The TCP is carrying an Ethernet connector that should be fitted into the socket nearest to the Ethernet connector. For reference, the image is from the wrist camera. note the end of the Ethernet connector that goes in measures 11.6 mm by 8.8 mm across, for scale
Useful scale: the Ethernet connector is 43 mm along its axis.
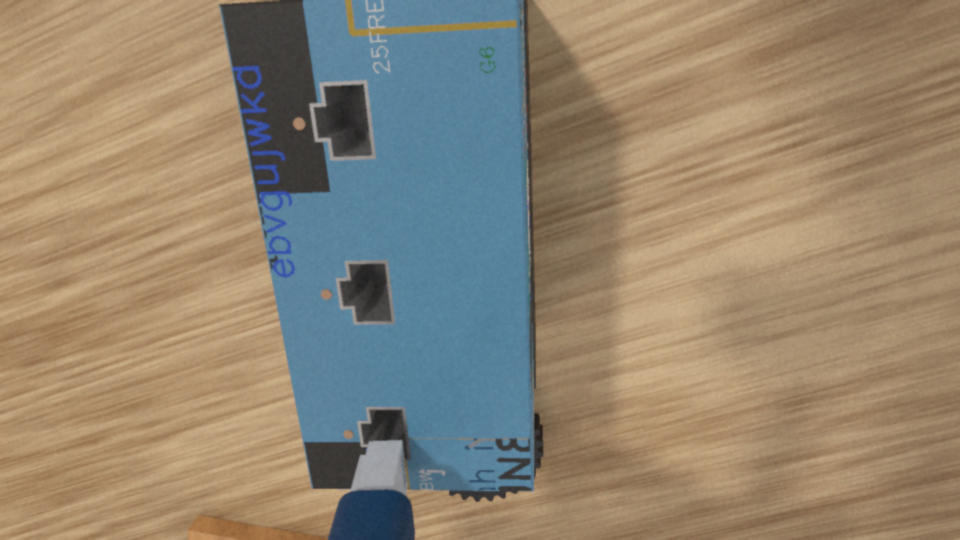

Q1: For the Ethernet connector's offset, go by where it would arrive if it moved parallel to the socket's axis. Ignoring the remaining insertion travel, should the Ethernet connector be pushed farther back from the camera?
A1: No.
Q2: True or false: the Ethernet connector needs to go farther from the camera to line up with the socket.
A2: False
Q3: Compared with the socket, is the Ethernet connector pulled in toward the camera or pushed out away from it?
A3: Pushed out
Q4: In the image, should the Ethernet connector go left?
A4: Yes
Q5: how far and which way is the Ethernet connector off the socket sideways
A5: 2 mm right
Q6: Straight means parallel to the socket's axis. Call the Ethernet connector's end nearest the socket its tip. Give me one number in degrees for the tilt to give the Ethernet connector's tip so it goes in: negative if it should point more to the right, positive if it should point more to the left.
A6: -4°
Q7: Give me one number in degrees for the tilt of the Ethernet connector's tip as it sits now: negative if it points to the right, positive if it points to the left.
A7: +4°
